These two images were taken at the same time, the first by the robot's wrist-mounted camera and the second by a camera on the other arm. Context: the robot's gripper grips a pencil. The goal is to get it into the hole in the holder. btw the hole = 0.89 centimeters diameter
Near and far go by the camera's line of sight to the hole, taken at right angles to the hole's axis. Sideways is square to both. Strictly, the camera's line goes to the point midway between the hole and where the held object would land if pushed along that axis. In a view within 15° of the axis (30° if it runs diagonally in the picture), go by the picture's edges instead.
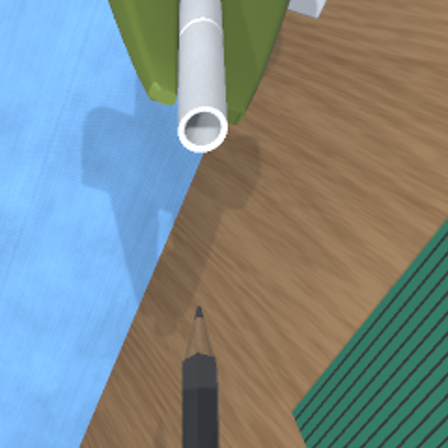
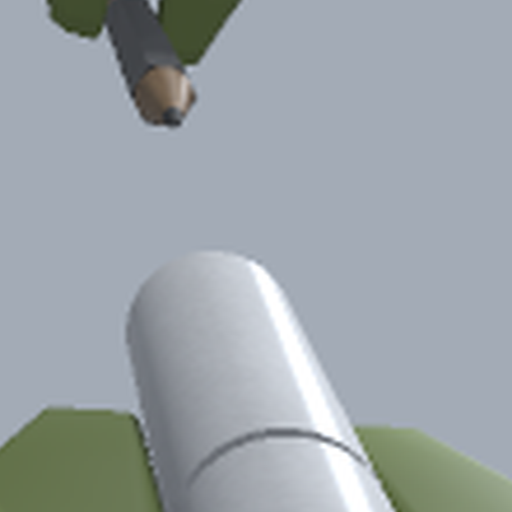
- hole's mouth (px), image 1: x=202, y=130
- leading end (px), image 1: x=198, y=307
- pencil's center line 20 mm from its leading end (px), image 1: x=199, y=379
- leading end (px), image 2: x=176, y=124
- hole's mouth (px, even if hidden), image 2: x=209, y=331
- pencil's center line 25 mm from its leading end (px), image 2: x=157, y=83
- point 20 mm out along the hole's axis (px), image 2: x=184, y=263
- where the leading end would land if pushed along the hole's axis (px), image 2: x=254, y=298
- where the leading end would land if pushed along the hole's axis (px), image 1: x=195, y=116

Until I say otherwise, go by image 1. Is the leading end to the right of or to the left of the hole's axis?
left

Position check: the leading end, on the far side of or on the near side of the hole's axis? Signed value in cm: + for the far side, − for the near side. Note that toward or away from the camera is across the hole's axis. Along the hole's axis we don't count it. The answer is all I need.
-0.37

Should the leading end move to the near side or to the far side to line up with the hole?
far side

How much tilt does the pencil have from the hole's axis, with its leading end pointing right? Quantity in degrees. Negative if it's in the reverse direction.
0

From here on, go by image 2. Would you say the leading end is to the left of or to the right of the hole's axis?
right

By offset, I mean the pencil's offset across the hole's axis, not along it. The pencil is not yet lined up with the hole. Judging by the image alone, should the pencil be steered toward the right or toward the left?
Toward the left
